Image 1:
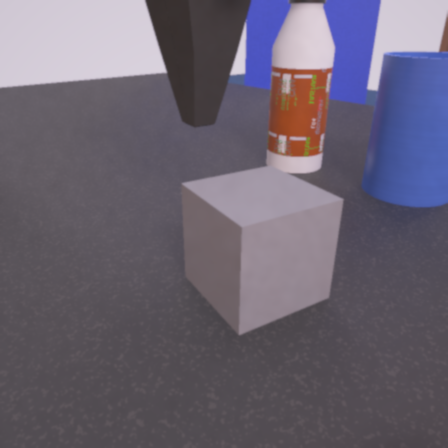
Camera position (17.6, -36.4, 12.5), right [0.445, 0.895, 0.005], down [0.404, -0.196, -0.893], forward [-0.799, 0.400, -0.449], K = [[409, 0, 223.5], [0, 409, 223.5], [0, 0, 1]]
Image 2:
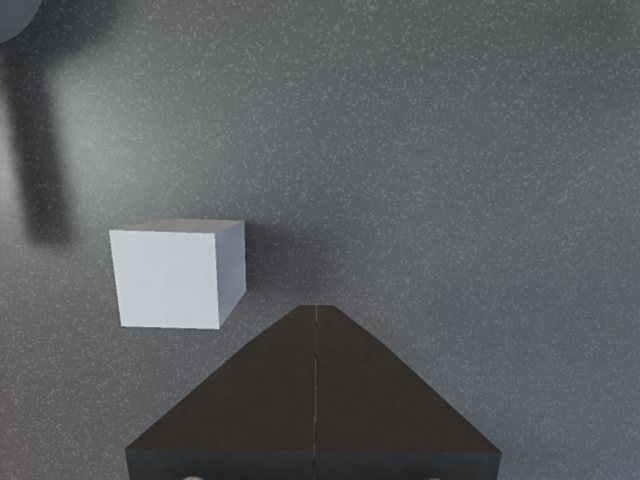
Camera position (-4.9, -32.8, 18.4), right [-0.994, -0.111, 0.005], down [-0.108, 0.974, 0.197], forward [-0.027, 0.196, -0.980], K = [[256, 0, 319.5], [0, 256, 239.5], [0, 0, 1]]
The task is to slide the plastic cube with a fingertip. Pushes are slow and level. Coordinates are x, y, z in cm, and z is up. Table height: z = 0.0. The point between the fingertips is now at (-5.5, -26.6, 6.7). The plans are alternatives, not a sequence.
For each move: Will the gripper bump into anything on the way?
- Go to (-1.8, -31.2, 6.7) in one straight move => No
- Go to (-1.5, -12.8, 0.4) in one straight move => Yes
